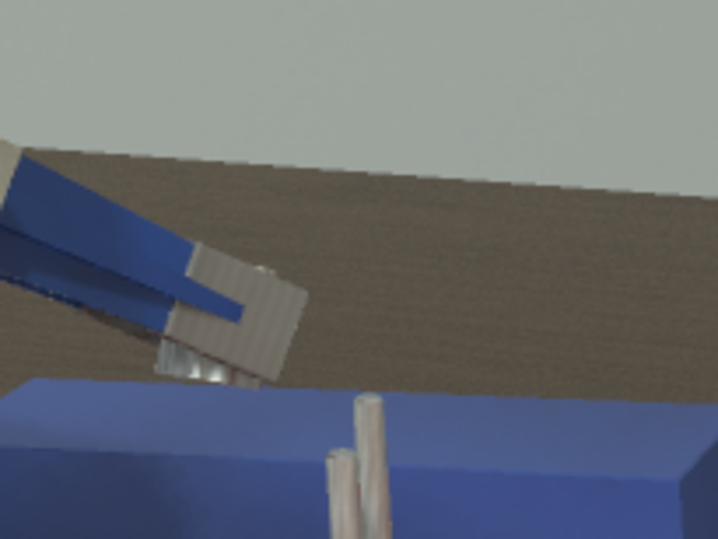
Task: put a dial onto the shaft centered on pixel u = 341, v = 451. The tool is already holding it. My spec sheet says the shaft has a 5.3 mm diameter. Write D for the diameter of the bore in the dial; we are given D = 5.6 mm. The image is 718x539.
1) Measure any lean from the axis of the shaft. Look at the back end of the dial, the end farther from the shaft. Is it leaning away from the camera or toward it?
Away
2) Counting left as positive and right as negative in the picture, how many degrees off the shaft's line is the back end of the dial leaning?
-11.6°
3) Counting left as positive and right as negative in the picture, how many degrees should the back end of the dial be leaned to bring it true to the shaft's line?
11.6°
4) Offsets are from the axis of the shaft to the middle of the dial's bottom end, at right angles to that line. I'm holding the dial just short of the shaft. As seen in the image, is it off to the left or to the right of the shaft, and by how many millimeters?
To the left, 22 mm
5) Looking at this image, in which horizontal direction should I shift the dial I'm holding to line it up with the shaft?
To the right.
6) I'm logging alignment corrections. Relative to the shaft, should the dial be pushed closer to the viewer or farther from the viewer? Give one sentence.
It should be pushed closer to the viewer.
